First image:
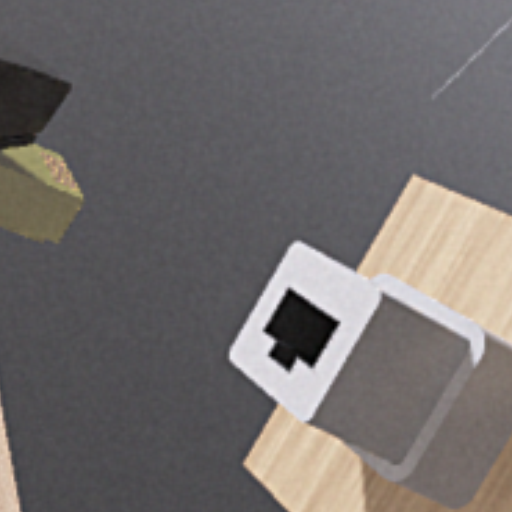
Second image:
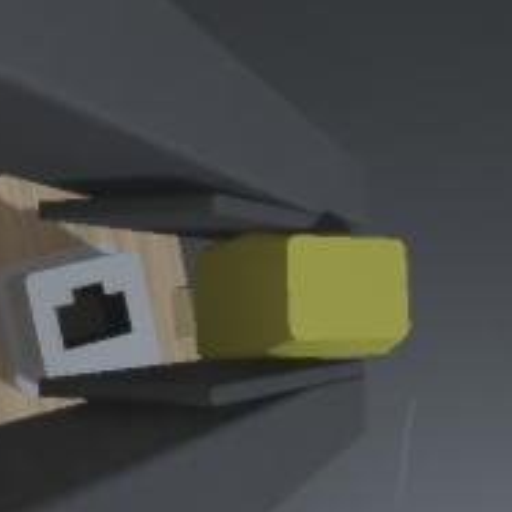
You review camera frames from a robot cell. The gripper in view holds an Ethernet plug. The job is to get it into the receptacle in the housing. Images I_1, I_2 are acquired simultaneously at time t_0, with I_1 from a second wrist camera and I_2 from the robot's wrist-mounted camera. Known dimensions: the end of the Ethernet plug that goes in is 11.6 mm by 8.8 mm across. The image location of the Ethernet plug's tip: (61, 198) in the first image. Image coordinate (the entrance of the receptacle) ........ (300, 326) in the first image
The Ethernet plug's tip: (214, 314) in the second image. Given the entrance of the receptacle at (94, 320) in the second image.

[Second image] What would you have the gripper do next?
Tilt the Ethernet plug's rear end 5° down in the image, pivoting on its tip. Turn it 13° counterclockwise, as seen from its rear end. Shift the Ethernet plug 1.7 mm down in the image and 5.7 mm closer to the camera. Then push it straight in.
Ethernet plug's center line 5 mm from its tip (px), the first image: (27, 185)
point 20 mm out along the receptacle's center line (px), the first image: (182, 266)
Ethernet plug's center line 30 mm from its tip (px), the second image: (320, 293)
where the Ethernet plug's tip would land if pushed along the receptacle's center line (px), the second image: (128, 311)
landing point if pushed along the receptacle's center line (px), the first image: (275, 309)
